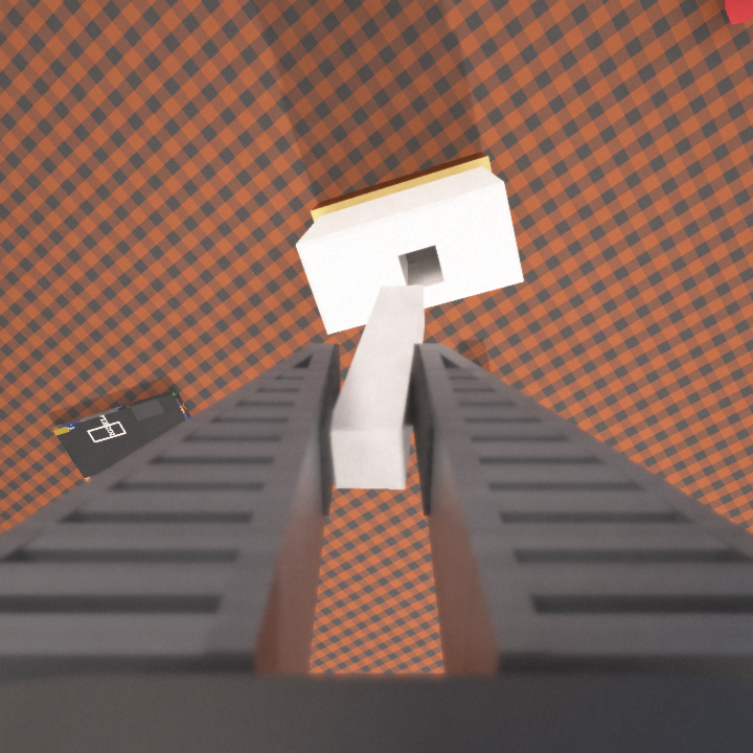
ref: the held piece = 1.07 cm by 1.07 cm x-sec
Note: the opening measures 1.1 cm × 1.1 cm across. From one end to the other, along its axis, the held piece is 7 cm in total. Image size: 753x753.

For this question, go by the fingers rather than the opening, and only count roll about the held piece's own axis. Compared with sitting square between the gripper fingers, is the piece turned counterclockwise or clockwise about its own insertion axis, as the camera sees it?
Counterclockwise
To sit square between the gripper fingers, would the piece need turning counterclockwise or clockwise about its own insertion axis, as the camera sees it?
Clockwise
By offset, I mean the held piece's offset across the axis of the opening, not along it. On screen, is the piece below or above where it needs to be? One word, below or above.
below
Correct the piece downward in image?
No
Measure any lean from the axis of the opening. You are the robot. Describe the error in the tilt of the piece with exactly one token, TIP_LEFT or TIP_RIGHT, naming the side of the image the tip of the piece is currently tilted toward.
TIP_RIGHT
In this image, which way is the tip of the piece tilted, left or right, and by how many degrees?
Right, 4 degrees
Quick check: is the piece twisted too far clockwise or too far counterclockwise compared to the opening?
clockwise
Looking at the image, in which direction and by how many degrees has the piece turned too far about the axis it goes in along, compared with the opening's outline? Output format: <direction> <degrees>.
clockwise 13
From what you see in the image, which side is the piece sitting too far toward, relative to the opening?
The left
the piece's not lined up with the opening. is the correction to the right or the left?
to the right
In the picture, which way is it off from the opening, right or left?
left
